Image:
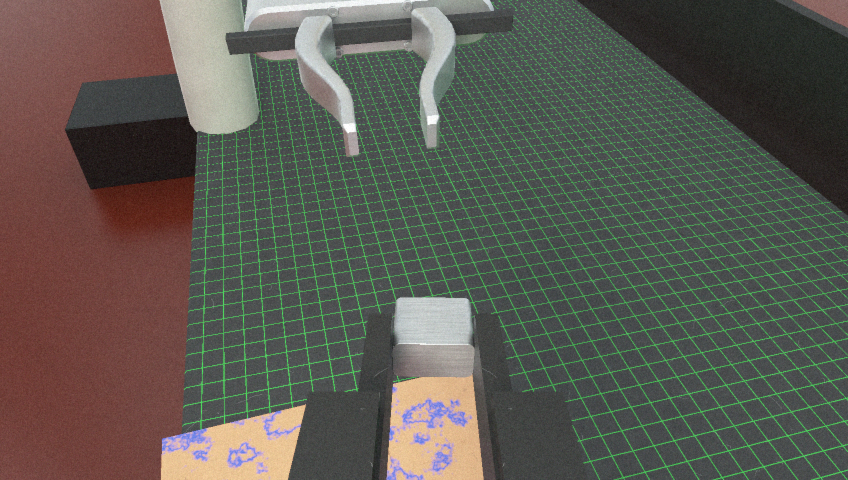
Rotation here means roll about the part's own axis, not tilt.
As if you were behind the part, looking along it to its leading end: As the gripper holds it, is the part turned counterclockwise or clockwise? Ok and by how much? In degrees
1° clockwise
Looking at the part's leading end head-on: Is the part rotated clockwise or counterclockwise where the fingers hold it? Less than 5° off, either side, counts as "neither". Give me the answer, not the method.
neither
